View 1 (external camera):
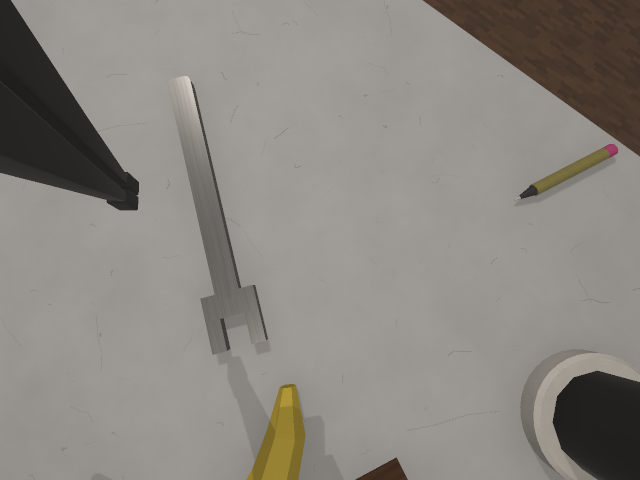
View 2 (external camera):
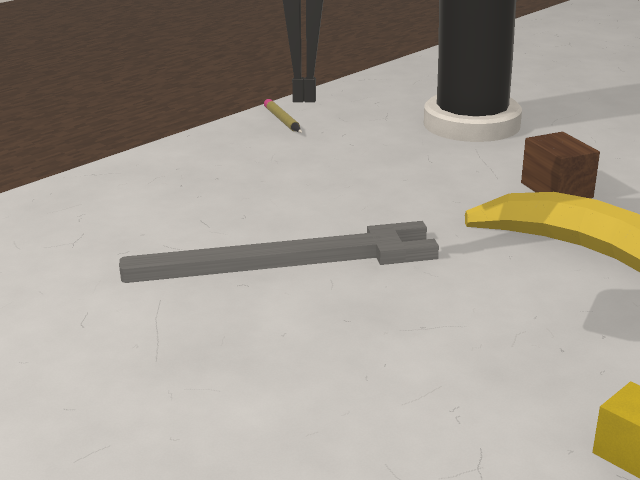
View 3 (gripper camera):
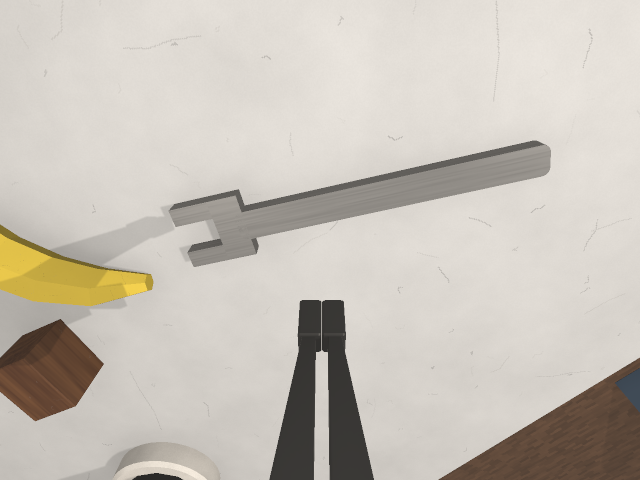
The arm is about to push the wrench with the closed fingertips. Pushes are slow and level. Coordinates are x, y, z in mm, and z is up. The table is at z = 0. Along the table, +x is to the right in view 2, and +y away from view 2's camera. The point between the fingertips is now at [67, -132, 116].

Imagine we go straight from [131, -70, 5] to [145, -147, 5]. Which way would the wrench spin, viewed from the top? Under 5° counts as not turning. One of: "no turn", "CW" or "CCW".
CW
